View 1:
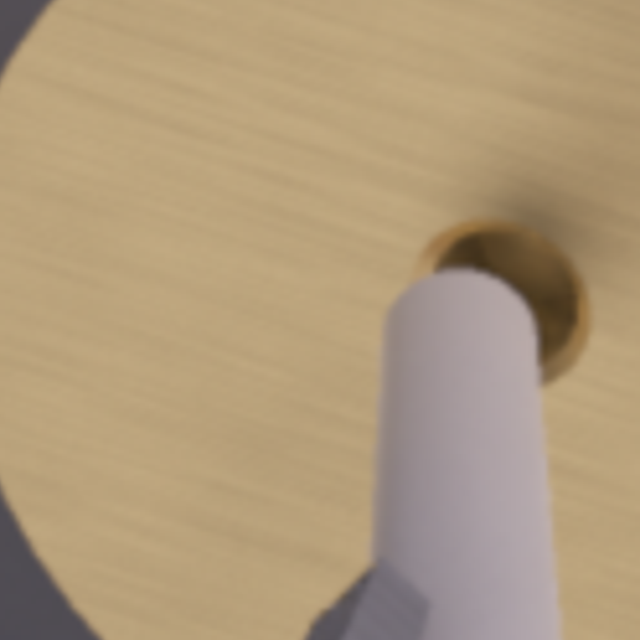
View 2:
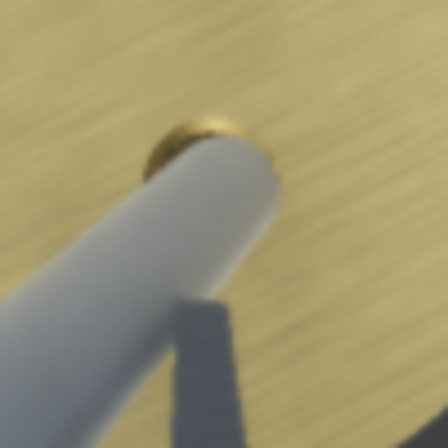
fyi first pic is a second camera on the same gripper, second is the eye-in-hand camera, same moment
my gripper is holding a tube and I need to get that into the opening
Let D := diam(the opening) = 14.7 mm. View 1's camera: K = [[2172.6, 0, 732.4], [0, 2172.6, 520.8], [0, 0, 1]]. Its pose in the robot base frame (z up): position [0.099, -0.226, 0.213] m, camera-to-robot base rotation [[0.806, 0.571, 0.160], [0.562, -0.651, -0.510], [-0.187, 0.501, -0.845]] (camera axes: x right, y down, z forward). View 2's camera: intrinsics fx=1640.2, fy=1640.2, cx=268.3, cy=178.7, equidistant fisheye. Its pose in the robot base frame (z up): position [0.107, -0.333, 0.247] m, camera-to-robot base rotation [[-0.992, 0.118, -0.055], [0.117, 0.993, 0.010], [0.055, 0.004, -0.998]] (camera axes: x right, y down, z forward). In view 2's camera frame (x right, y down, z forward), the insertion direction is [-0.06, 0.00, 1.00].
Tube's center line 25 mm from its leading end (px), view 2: (179, 238)
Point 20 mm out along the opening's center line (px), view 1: (435, 402)
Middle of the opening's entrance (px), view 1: (499, 307)
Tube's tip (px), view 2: (224, 191)
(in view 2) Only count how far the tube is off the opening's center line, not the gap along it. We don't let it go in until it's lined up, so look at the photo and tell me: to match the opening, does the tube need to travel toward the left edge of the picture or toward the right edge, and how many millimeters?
Toward the left edge, 1.5 mm
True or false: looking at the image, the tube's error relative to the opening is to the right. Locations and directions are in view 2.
True
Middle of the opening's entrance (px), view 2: (211, 186)
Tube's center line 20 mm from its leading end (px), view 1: (460, 447)
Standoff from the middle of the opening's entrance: 10.5 mm
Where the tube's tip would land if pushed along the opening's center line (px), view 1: (491, 293)
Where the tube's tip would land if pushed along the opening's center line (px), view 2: (222, 190)
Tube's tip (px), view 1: (458, 341)
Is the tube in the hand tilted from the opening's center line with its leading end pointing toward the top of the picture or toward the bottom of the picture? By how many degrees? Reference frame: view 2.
11.1° up
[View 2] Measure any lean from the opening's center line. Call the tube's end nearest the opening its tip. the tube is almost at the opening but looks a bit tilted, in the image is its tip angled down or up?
its tip is angled up.
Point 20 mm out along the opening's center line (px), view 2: (214, 188)
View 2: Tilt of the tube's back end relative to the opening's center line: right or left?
Left
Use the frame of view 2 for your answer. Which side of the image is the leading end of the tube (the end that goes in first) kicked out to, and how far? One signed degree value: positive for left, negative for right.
-13.1°
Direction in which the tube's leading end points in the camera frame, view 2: [0.17, -0.20, 0.96]
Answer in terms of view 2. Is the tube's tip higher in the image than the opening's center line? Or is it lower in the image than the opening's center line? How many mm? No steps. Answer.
0.6 mm lower
